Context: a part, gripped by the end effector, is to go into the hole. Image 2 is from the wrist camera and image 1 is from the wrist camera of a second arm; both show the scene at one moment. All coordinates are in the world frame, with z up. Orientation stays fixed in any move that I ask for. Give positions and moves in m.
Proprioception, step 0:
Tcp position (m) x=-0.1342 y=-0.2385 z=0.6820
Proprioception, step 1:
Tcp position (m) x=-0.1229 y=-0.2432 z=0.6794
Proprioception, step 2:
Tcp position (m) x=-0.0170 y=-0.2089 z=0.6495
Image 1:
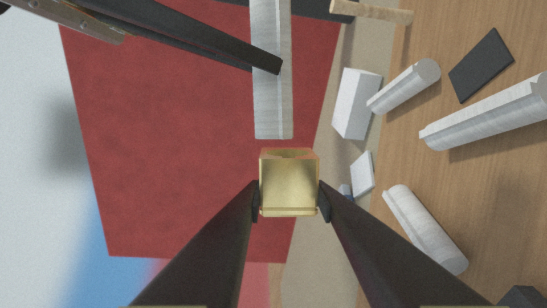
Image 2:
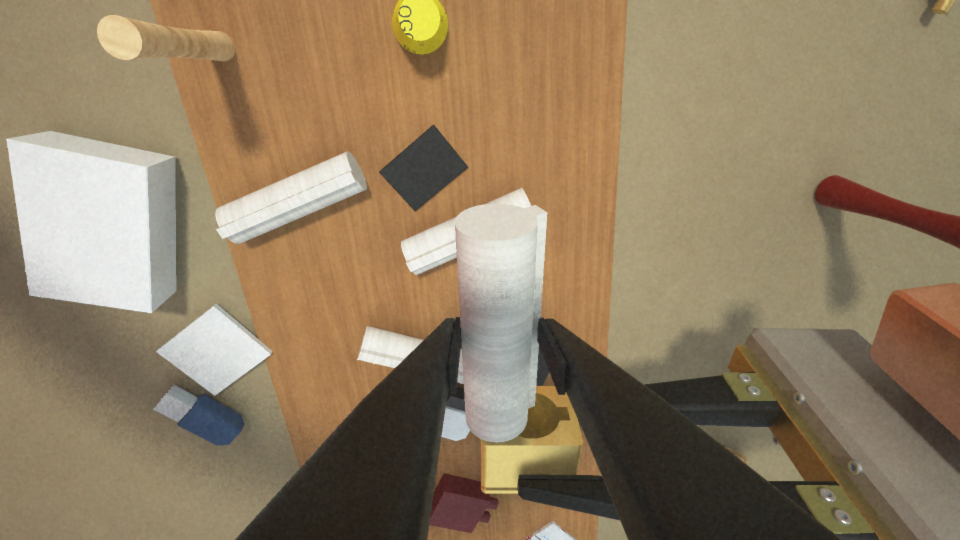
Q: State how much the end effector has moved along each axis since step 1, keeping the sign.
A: x=0.1059 y=0.0343 z=-0.0299
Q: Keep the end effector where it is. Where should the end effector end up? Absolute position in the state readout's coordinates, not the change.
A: x=-0.0170 y=-0.2089 z=0.6495
